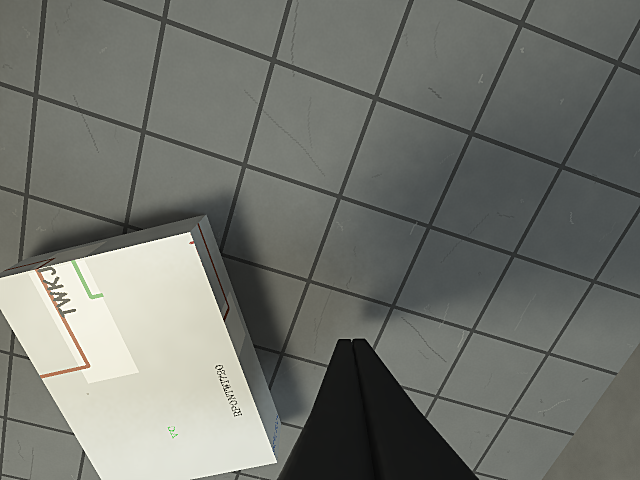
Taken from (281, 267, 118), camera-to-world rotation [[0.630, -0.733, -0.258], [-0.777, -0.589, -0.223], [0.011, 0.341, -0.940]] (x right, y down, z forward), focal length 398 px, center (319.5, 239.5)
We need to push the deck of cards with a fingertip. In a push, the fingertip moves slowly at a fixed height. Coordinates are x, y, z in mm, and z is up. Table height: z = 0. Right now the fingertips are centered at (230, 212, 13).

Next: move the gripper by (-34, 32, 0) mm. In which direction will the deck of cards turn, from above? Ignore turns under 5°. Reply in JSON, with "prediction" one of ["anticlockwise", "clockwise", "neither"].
{"prediction": "neither"}

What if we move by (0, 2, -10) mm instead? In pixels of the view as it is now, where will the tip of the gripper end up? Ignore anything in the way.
(344, 326)

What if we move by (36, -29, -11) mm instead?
(485, 302)

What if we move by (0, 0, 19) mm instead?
(357, 388)
